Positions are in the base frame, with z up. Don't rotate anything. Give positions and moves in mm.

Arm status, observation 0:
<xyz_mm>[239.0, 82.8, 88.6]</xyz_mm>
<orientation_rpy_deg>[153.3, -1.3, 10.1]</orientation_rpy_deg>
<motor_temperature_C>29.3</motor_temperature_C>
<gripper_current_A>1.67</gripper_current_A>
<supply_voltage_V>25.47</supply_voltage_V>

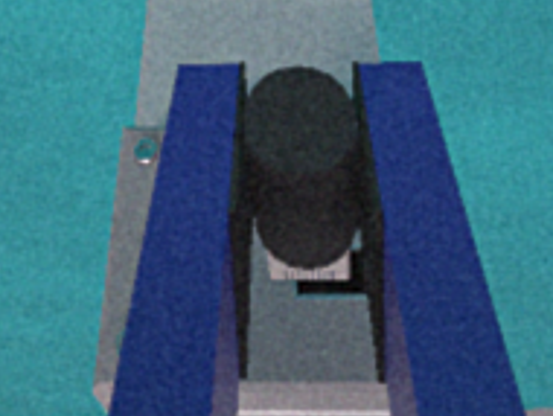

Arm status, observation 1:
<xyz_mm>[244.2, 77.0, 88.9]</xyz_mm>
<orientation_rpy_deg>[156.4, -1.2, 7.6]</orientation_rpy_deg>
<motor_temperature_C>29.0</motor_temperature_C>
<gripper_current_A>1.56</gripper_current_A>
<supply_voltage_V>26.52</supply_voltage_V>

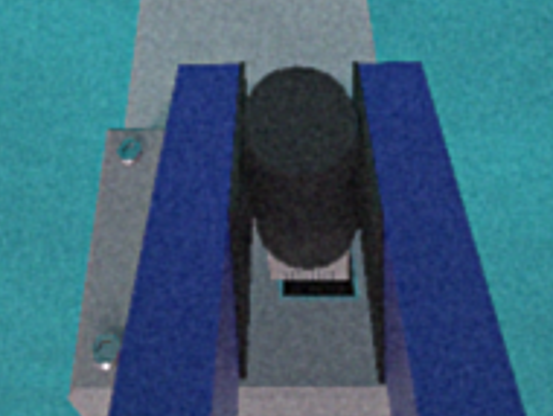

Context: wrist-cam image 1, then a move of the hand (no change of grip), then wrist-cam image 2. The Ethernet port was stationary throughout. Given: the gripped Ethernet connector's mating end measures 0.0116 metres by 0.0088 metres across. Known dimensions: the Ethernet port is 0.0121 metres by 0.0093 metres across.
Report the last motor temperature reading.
29.0 C
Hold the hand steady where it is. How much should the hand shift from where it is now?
[0.0, 0.0, 0.0]
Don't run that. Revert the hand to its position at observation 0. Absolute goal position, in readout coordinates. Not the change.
[239.0, 82.8, 88.6]
